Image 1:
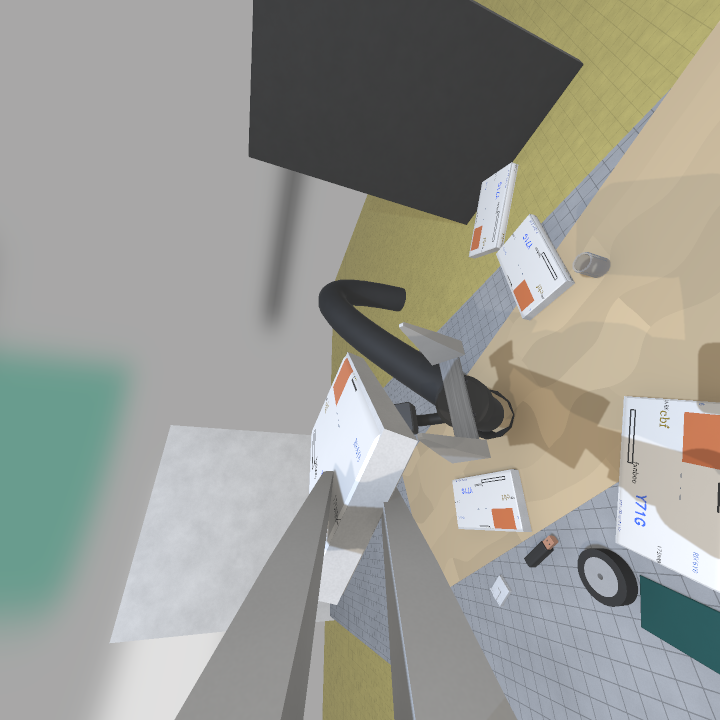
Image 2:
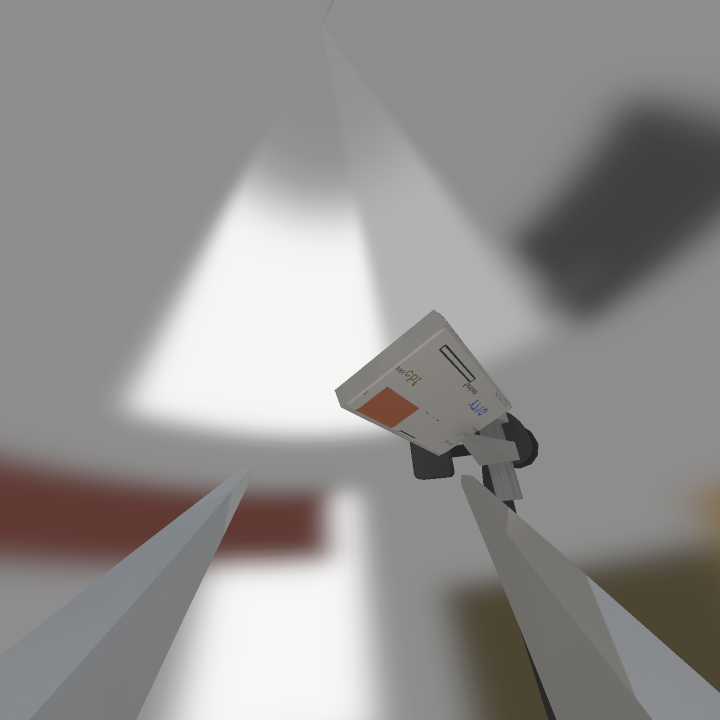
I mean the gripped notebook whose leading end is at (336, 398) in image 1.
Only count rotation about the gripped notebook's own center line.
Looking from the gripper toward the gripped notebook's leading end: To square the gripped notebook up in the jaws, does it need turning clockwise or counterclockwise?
Counterclockwise
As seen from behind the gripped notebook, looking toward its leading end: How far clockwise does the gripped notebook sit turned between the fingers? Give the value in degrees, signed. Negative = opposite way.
+22
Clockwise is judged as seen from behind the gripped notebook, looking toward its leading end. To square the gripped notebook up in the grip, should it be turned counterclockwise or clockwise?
Counterclockwise
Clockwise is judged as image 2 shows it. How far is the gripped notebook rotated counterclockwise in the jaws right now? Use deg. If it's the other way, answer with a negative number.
+22
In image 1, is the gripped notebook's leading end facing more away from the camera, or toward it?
Away
